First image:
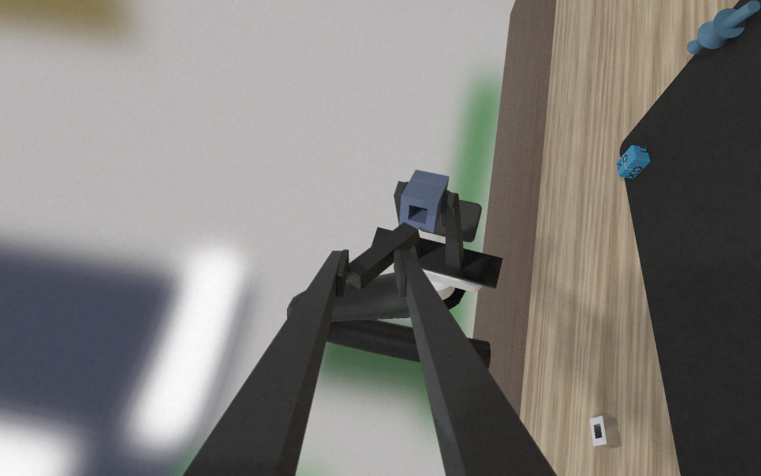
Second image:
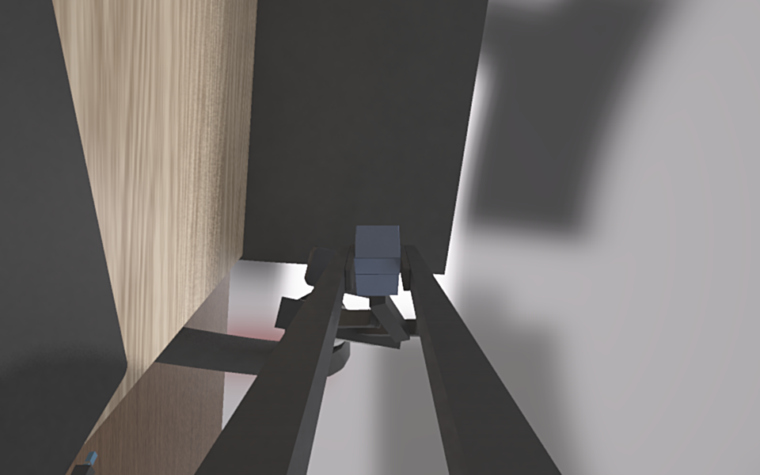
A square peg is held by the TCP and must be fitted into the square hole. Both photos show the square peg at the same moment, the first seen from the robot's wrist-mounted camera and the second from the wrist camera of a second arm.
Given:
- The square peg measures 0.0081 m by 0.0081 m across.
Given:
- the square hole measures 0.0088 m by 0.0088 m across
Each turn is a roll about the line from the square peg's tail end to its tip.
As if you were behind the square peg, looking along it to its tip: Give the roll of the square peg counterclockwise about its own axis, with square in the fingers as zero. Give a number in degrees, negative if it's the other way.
0
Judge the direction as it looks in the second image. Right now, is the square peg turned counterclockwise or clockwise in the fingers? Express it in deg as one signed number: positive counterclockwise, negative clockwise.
0
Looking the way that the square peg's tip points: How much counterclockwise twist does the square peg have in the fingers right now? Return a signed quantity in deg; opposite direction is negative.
0
